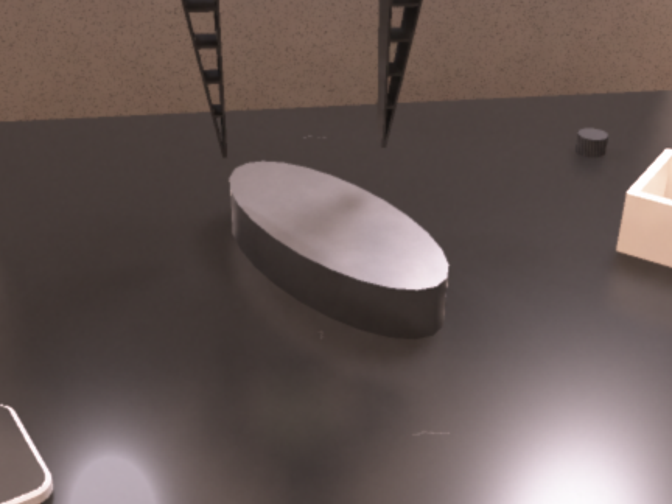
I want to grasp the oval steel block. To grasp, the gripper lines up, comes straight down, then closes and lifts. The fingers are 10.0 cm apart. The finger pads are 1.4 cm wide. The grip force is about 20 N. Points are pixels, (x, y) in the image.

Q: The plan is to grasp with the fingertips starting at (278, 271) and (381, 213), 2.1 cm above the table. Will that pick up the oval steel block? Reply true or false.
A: false
